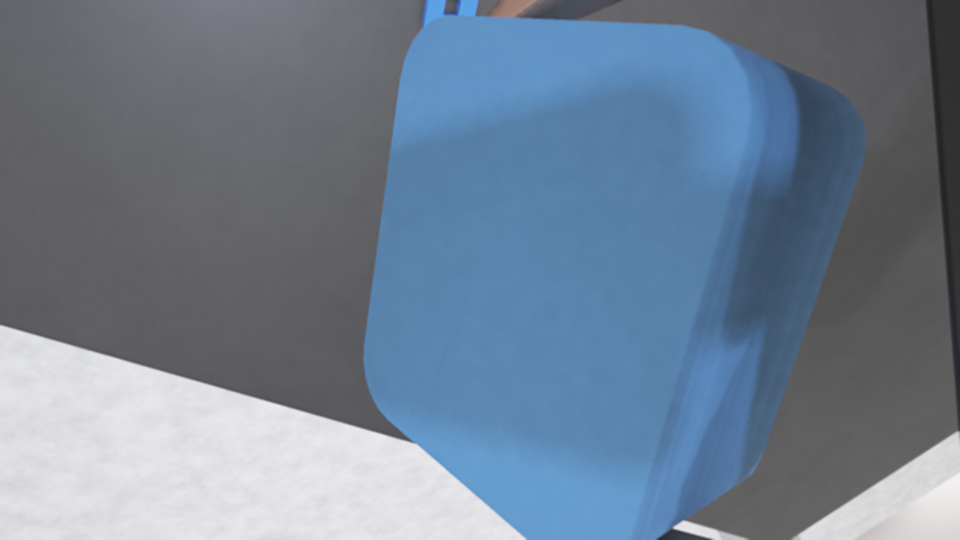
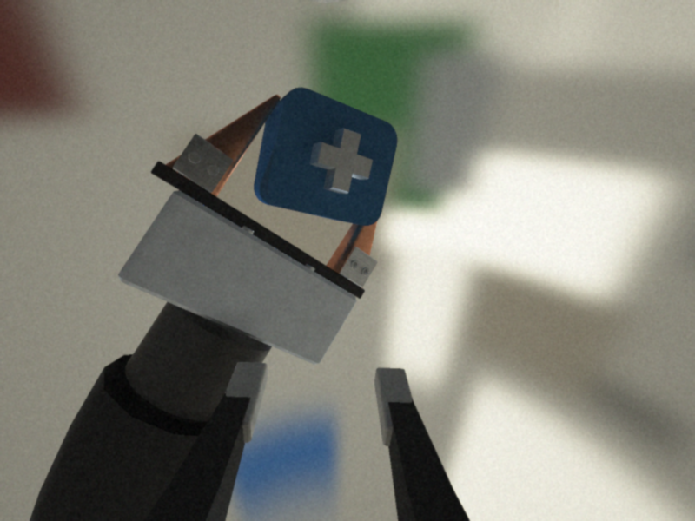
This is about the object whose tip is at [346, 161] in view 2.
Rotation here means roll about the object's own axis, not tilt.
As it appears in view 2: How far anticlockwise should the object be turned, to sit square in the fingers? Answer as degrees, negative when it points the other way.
-21.4
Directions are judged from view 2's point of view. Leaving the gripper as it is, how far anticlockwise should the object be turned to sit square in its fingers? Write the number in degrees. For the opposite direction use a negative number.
-21.4
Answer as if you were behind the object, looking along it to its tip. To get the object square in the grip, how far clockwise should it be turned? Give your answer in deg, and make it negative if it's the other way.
-21.4
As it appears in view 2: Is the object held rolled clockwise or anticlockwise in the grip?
Anticlockwise
